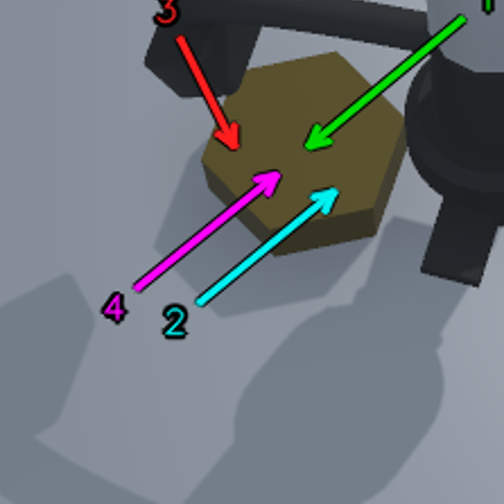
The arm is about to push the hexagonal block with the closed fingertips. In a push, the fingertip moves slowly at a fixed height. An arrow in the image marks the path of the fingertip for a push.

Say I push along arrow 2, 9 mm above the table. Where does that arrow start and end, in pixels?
From (199, 302) to (333, 192)

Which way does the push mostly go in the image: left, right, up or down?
right

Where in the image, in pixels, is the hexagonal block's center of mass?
(306, 153)

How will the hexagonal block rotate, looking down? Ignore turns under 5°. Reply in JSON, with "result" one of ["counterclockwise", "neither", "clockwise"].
{"result": "counterclockwise"}
